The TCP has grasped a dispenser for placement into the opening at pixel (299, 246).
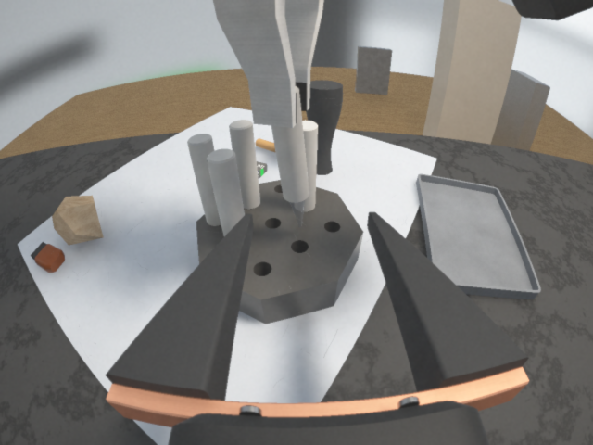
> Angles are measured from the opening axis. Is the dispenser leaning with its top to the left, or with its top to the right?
Top to the left

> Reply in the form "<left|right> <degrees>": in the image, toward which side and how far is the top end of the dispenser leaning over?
left 5

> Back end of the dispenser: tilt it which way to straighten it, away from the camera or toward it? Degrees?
Away from the camera, 4°

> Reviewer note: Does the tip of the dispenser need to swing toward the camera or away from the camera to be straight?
The tip needs to swing 4° toward the camera.

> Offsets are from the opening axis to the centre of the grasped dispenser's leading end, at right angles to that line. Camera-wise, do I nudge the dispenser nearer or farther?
nearer
